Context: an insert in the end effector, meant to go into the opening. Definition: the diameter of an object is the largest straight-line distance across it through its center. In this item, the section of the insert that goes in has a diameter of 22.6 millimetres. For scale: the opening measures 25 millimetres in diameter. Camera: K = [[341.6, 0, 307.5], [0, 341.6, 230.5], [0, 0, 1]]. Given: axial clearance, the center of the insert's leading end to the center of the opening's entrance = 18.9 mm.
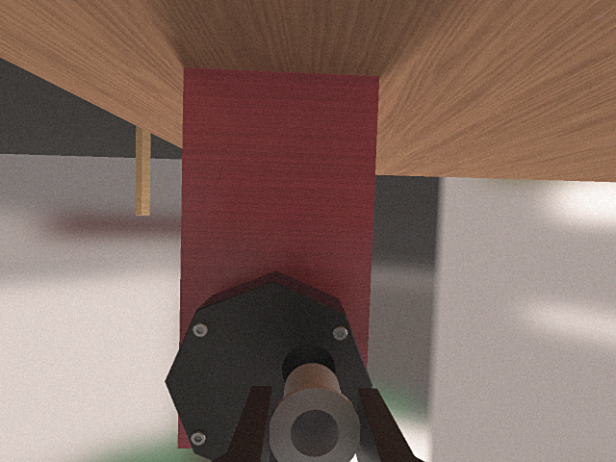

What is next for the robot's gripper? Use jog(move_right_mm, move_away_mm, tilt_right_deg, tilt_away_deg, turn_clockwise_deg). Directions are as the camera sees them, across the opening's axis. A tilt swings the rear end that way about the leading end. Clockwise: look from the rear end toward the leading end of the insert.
jog(-0.8, 0.3, 0, 0, 0)
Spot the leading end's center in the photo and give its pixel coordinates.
(311,390)
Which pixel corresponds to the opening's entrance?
(308,370)
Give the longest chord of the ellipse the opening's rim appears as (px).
54
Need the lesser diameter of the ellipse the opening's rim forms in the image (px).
52
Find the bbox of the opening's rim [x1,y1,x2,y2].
[282, 343, 335, 396]
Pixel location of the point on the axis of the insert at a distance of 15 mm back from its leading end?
(313,411)
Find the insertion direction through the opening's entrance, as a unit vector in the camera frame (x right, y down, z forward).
[-0.02, -0.05, 1.00]
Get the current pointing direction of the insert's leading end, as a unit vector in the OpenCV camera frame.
[-0.02, -0.05, 1.00]
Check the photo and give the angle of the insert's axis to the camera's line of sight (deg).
27.8
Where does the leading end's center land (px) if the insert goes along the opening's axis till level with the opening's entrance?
(310,369)
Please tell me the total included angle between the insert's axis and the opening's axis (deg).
0.0
